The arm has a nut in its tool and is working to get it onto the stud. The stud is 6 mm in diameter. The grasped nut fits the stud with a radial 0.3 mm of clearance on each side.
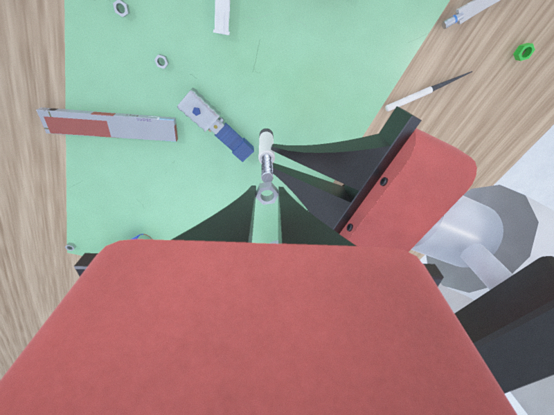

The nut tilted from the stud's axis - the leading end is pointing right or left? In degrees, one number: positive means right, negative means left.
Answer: -2

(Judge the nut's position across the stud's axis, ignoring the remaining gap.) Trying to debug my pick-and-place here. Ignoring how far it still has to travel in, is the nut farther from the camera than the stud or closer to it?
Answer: Farther

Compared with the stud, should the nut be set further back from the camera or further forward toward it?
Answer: Further forward

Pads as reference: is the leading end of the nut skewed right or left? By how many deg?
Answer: 4 degrees left
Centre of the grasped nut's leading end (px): (266, 190)
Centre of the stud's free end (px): (267, 178)
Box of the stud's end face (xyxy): [261, 172, 273, 183]
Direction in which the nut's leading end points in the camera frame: [-0.08, -0.57, 0.82]
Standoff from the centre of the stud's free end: 0 mm
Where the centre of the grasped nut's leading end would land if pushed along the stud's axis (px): (266, 189)
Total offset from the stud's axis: 7 mm
